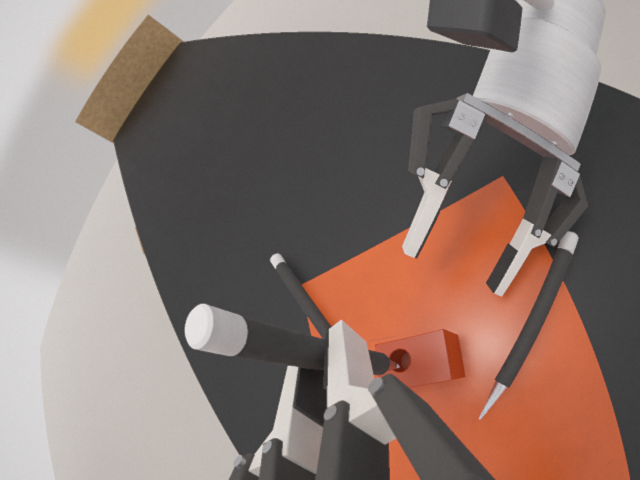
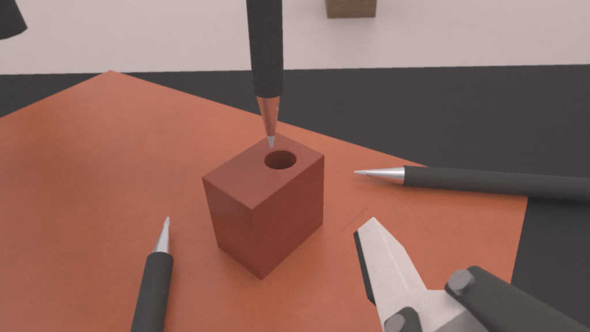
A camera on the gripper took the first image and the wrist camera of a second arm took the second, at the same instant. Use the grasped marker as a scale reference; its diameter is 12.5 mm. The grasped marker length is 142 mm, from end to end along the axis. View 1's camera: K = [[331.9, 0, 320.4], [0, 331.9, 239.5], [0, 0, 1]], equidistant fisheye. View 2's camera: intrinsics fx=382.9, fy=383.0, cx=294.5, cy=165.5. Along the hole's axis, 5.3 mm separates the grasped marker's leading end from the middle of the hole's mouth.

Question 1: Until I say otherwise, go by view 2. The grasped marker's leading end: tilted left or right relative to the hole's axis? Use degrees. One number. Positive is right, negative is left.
-1
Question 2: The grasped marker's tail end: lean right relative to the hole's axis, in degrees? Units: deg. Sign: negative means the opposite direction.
1
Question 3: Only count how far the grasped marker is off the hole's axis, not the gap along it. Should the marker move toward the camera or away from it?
toward
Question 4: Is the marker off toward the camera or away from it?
away
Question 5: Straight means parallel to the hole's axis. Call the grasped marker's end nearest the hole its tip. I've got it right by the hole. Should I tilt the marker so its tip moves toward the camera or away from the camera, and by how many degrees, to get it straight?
Tip toward the camera, 2°
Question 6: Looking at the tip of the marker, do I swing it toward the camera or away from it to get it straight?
Toward
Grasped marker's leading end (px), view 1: (398, 366)
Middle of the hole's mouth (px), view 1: (399, 360)
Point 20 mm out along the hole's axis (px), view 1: (386, 359)
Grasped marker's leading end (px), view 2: (271, 146)
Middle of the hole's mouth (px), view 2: (280, 158)
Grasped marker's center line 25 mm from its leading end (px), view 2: (269, 98)
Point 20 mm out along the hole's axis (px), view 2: (277, 120)
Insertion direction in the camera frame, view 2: [0.03, 0.79, 0.61]
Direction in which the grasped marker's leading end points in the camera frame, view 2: [0.00, 0.77, 0.64]
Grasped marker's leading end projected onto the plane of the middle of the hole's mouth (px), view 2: (272, 156)
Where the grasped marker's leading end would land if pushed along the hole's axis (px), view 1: (401, 366)
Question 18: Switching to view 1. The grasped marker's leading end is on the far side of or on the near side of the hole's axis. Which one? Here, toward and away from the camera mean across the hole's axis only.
Near side
